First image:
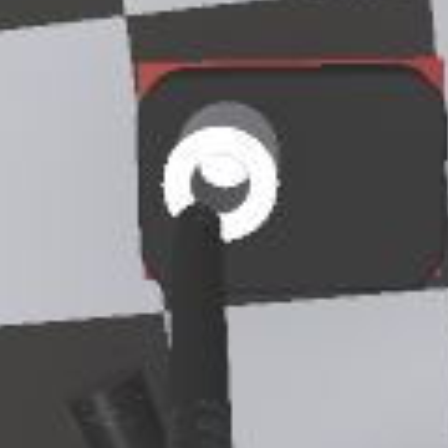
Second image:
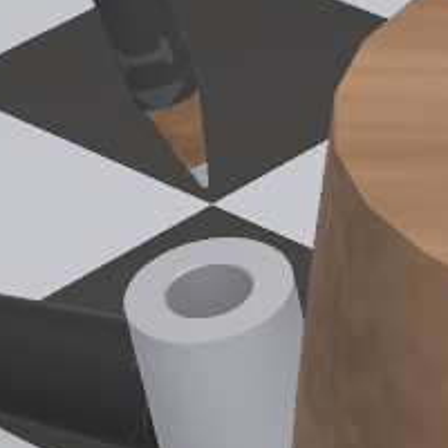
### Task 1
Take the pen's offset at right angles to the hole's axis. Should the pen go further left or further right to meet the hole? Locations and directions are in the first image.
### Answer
right
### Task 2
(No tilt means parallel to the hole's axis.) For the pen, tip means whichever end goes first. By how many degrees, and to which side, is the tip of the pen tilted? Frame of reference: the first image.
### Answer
3° to the left
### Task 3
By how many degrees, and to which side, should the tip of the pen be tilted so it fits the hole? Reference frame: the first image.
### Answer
3° to the right
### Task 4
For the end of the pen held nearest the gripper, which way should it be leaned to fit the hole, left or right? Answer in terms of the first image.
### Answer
left
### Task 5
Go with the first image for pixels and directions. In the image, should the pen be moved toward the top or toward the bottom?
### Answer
Top
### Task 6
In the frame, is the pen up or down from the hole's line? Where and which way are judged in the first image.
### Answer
It's down from the line in the frame.
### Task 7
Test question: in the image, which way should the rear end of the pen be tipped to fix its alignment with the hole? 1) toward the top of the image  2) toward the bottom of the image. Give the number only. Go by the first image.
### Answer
1
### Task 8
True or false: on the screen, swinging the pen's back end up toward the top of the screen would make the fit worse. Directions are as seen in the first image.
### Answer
False
